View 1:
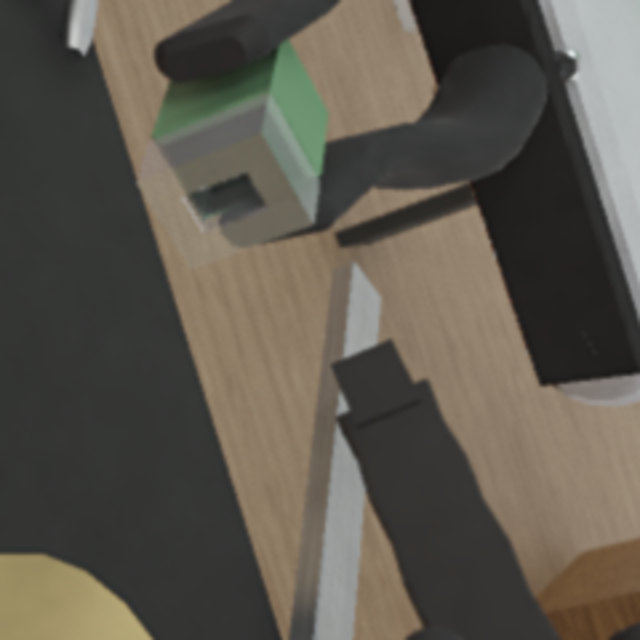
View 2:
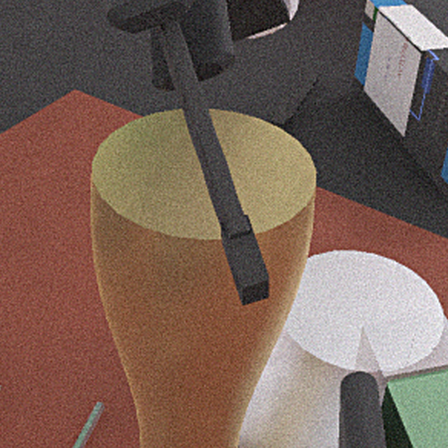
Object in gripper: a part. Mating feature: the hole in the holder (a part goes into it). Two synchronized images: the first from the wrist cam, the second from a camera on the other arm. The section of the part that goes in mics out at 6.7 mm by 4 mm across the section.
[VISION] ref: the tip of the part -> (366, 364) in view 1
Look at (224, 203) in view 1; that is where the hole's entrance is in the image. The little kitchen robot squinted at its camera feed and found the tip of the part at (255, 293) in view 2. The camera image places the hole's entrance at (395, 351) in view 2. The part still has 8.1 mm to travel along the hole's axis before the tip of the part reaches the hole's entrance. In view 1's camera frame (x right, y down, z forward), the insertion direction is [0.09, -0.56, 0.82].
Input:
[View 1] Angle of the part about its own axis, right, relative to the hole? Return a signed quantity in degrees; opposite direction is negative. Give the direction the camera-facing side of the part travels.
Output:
8
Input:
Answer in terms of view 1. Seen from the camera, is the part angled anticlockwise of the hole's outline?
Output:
No
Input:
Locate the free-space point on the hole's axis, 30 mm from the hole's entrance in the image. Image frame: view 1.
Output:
(180, 396)
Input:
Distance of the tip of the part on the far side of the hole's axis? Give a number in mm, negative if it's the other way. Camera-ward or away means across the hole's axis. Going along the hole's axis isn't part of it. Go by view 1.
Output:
11.3
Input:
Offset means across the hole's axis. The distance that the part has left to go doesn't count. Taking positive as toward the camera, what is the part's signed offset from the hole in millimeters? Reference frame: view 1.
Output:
-11.3 mm
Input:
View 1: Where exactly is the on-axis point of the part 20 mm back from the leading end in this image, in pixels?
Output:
(425, 494)
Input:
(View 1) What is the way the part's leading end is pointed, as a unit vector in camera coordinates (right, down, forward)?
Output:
[-0.22, -0.51, 0.83]
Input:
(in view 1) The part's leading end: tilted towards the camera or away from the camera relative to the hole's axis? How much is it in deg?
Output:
Away, 5°
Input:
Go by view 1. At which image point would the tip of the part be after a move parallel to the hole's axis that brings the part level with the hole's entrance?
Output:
(369, 316)
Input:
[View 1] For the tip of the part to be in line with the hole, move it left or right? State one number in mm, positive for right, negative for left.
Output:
-16.3
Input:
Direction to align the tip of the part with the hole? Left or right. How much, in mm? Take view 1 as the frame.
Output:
Left, 16.3 mm
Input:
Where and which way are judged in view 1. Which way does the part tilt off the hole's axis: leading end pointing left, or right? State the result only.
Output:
Left
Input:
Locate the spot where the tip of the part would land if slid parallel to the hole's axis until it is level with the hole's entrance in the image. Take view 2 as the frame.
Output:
(270, 340)
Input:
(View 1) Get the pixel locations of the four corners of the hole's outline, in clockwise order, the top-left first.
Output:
(184, 198), (245, 174), (265, 208), (204, 231)
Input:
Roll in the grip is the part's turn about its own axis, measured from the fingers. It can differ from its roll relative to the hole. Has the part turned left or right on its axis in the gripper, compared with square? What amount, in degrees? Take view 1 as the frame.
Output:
Left, 18°
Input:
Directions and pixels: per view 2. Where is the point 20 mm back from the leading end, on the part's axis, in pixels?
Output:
(215, 171)
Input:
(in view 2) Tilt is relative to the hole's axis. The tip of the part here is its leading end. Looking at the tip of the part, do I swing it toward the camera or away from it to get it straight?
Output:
Toward
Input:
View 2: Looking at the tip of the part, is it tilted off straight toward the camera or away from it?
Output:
Away
